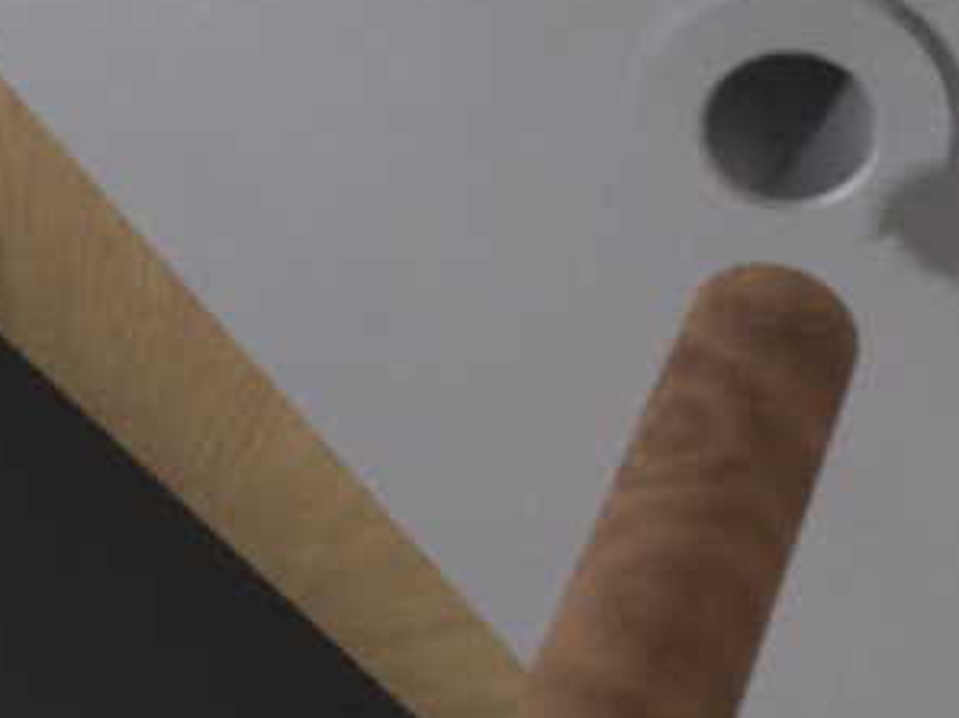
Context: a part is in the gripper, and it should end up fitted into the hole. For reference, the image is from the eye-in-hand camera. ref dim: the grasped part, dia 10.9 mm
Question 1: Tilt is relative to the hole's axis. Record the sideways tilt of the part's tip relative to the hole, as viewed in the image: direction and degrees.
Right, 11°

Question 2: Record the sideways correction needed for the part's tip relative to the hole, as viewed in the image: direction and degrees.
Left, 11°

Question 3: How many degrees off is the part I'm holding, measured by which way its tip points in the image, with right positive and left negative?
11°

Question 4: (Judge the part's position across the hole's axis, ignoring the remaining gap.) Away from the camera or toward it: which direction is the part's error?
Away from the camera.
